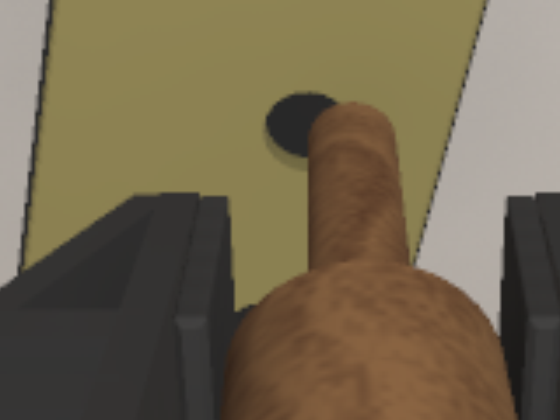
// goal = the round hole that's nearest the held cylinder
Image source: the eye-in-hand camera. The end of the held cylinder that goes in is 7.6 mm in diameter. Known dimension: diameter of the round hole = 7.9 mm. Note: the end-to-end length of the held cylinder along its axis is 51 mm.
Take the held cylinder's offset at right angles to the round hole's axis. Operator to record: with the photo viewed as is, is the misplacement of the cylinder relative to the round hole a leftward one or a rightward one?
Rightward
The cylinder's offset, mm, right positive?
3.9 mm
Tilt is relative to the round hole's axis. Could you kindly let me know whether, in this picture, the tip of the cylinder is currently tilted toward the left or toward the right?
The tip is tilted toward the left.
